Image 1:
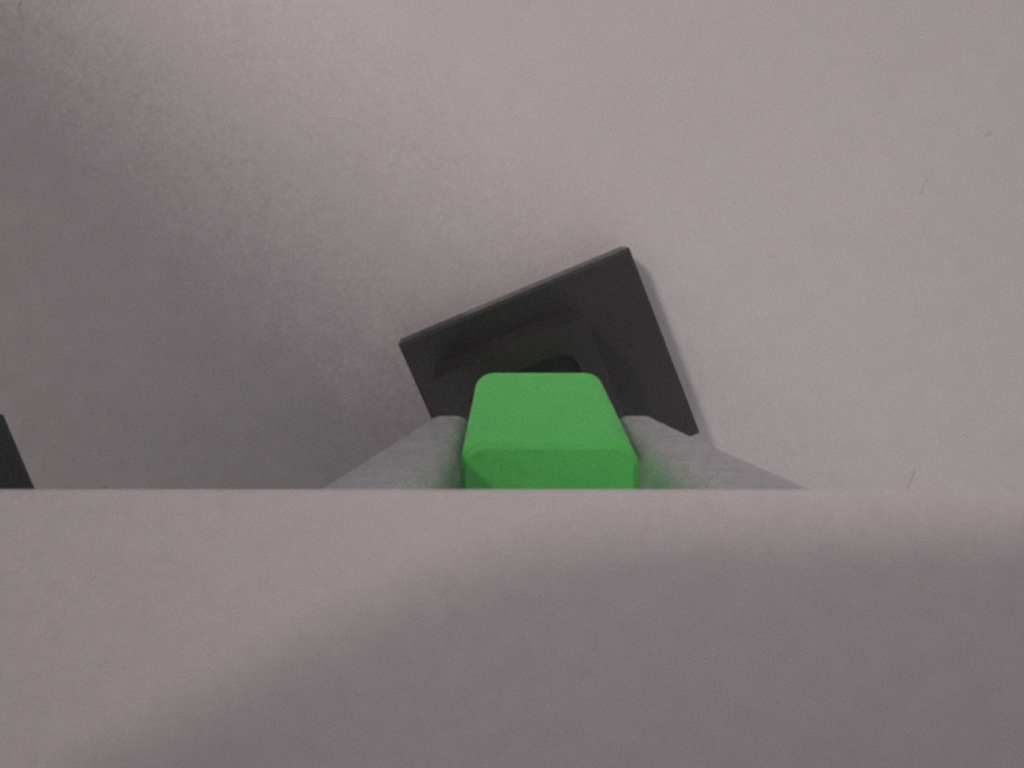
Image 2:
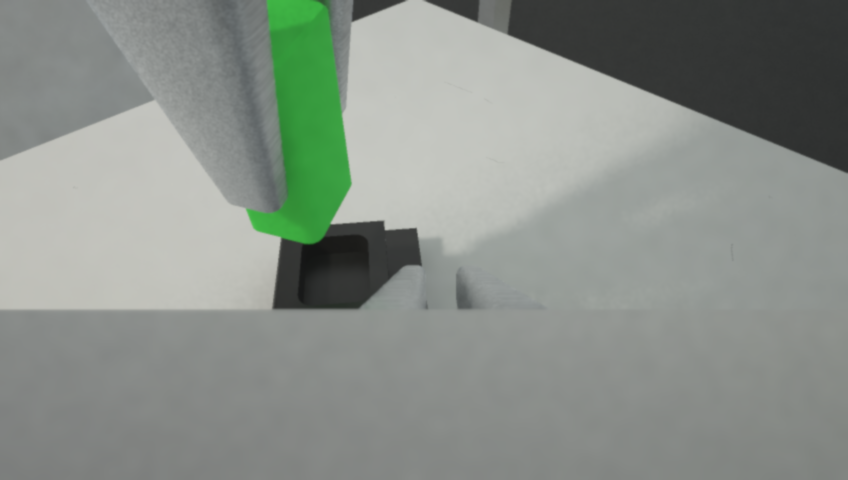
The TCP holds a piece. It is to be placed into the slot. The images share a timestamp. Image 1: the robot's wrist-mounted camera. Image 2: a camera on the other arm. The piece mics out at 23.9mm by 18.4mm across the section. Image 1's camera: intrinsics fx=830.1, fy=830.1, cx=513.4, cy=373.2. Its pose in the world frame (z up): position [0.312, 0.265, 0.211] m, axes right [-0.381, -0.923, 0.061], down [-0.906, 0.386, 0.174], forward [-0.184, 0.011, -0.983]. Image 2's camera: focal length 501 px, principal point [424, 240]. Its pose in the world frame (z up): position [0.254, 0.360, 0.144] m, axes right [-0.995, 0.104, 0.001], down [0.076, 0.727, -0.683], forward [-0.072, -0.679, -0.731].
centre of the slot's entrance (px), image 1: [535, 411]
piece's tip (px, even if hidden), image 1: [538, 419]
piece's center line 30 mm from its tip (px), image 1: [544, 470]
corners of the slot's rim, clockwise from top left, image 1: [464, 393], [572, 348], [605, 429], [499, 473]
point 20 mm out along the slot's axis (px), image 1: [544, 434]
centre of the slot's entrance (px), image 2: [334, 267]
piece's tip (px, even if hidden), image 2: [304, 204]
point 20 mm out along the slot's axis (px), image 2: [324, 217]
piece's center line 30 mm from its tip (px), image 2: [278, 103]
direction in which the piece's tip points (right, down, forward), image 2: [-0.01, 0.63, 0.77]
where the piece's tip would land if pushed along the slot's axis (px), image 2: [319, 268]
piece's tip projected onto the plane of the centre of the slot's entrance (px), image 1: [528, 393]
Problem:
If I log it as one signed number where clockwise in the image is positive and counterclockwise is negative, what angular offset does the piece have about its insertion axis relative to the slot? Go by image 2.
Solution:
22°
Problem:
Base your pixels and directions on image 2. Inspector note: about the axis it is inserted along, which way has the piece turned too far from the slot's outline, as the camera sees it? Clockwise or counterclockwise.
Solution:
clockwise
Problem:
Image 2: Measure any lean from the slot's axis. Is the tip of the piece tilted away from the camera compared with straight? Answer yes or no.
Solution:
yes
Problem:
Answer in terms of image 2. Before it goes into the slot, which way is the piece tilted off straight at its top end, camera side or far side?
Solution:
Camera side
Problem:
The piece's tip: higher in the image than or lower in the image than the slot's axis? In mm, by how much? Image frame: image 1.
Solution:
higher, 4 mm
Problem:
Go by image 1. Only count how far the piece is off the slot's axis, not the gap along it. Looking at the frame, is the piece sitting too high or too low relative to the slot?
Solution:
Too high
